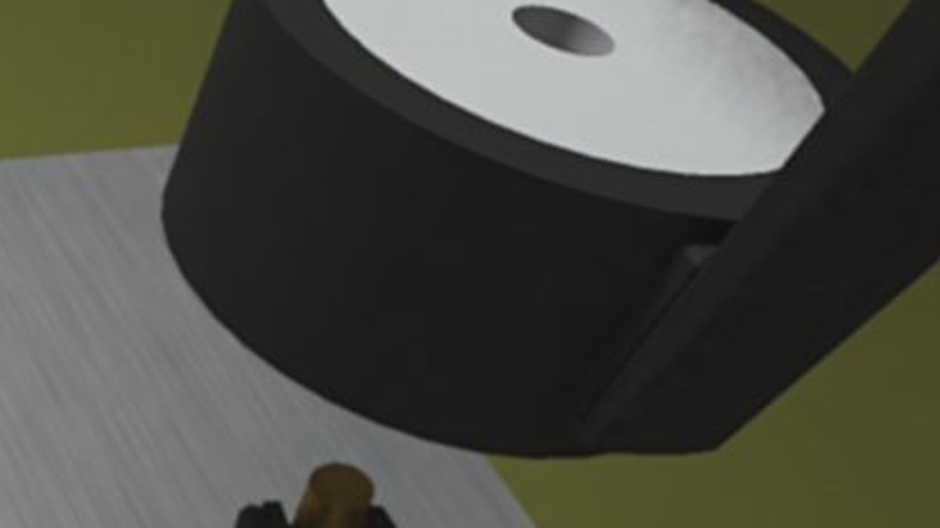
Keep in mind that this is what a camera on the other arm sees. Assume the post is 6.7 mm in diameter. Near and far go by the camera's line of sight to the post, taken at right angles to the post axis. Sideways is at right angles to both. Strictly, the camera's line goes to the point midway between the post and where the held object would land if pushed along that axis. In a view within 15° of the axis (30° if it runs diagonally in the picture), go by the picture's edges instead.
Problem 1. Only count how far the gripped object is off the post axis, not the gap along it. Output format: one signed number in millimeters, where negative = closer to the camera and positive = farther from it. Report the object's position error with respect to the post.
0.8
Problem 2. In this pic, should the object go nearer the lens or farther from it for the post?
Nearer
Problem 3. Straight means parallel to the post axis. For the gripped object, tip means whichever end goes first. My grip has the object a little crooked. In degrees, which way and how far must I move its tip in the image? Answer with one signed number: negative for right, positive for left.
-7°
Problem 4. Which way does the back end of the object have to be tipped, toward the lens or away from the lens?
Toward the lens
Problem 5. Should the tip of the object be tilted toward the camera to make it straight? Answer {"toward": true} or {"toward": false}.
{"toward": false}
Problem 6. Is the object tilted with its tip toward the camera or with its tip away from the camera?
It's tilted 5° with its tip toward the camera.
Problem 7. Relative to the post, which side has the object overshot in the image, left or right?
Left
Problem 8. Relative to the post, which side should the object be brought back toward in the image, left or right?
Right
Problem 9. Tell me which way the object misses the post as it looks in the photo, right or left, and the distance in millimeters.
Left, 0.9 millimeters
